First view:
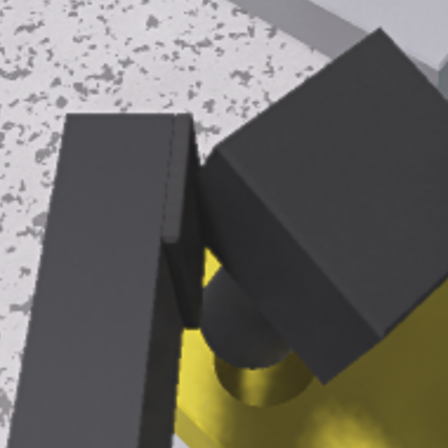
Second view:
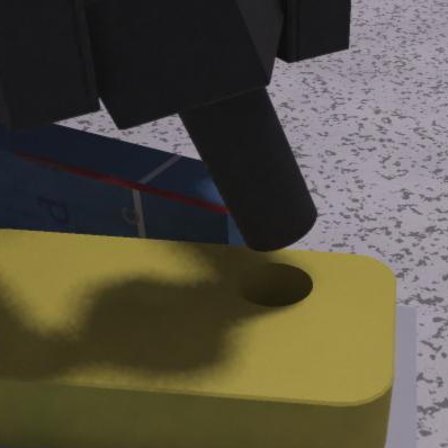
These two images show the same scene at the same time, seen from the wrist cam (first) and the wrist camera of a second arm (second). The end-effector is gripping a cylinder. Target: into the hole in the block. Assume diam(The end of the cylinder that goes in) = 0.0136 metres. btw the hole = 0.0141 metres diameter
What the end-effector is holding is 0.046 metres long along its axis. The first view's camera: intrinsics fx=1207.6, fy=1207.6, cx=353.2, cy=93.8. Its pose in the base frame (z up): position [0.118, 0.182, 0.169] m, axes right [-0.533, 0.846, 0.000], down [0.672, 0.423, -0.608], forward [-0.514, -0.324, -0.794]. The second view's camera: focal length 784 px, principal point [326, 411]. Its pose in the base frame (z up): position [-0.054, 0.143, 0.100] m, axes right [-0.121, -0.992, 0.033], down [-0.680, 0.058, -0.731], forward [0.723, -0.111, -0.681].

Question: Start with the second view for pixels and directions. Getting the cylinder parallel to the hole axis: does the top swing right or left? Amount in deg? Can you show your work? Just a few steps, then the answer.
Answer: Lower end at [280, 225]
30 mm back along its center line: [203, 62]
If it were straight, that would be at [278, 41]
The difference has a component of 75.2 px left
At about 6.92 px/mm, that's 75.2 / 6.92 = 10.9 mm
Its top leans asin(10.9 / 30) = 21° that way, so its lower end points right
So: right, 21 degrees

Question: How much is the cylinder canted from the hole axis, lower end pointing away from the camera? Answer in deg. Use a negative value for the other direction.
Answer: 5

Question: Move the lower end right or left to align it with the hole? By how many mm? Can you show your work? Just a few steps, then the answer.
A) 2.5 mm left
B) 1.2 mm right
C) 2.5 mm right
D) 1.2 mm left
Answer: Lower end at [280, 225], hole at [274, 284]
Gap along the axis ≈ 11.6 mm
Pushed straight in, it lands at [280, 281]
Its miss has a component of 6.4 px right
Scale that way ≈ 5.51 px/mm
Offset = 6.4 / 5.51 = 1.2 mm
So: D

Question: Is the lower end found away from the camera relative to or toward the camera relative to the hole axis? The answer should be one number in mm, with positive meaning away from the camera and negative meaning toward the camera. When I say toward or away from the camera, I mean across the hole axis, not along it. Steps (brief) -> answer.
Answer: The second view: lower end at [280, 225], hole at [274, 284]
The first view: lower end at [250, 316], hole at [266, 356]
Let g be the gap along the axis, d the offset away from the second view's camera, and s the offset to the right in the second view
s ≈ 1.2 mm
In the second view it looks 10.0 mm out along the axis: 0.83 g + 0.56 d = 10.0
In the first view it looks 5.2 mm out along the axis: 0.43 g - 0.63 d + 0.64 s = 5.2
Solving: g = 11.5 mm, d = 0.8 mm
So: 0.8

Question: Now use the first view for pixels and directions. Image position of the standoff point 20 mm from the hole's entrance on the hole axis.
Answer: [256, 283]

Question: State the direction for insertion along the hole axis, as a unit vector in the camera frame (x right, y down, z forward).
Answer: [0.00, 0.61, 0.79]

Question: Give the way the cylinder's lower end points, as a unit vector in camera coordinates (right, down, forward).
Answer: [-0.34, 0.45, 0.82]

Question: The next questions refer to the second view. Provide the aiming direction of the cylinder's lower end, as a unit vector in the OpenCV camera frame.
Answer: [0.33, 0.61, 0.72]

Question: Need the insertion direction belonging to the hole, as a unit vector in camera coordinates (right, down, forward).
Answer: [-0.03, 0.73, 0.68]

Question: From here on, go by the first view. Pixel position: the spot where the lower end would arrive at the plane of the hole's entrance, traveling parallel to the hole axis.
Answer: [255, 356]
